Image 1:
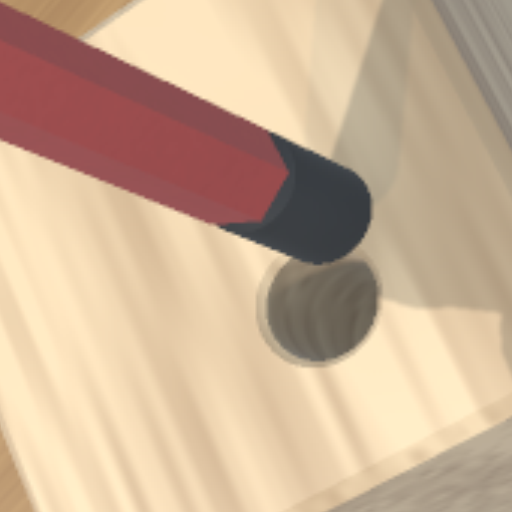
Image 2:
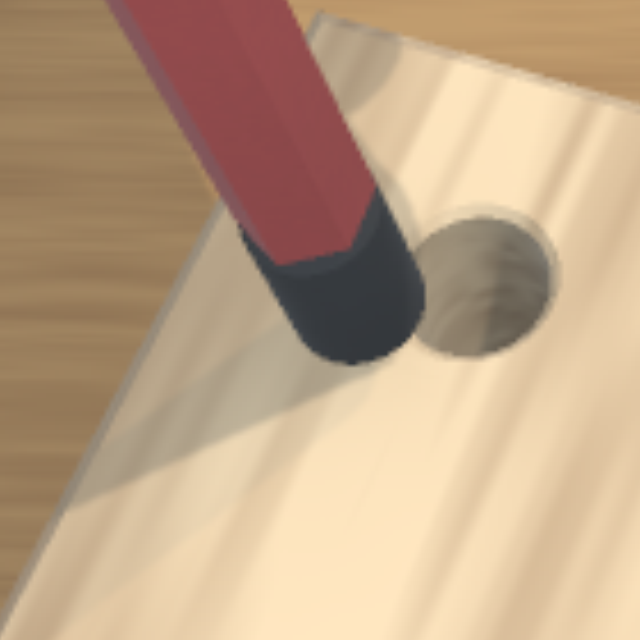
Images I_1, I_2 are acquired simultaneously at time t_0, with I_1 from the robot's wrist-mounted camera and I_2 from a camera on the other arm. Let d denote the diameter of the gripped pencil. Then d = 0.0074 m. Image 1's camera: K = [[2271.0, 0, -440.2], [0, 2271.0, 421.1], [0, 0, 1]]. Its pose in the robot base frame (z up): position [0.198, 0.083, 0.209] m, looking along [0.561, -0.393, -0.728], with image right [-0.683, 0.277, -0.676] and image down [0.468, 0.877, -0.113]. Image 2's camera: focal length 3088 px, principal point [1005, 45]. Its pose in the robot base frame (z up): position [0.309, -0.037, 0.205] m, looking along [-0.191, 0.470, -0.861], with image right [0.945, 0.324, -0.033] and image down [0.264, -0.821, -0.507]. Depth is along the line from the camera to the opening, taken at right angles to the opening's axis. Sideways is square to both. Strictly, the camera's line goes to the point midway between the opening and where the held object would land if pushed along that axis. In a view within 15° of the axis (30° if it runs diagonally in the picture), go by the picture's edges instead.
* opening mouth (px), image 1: [318, 301]
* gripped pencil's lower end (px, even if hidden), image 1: [329, 217]
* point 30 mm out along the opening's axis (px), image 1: [117, 231]
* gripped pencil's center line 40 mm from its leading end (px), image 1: [29, 85]
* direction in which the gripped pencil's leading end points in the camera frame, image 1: [0.69, 0.14, 0.71]
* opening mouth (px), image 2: [472, 281]
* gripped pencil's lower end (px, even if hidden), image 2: [362, 309]
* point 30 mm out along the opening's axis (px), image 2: [358, 5]
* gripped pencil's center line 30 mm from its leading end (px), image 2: [224, 52]
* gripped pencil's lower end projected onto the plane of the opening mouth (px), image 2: [371, 327]
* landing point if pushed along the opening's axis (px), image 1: [343, 223]

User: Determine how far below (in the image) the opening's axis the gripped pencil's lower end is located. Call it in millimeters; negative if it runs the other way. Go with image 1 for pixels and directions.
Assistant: -6.0

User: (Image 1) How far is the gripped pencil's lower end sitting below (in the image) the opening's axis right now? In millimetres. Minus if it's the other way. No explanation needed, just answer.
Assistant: -6.0

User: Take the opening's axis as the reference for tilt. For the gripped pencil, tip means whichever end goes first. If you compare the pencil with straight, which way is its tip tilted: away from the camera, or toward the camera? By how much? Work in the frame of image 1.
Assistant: Toward the camera, 2 degrees

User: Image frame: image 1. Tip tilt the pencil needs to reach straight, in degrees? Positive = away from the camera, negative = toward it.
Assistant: +2°
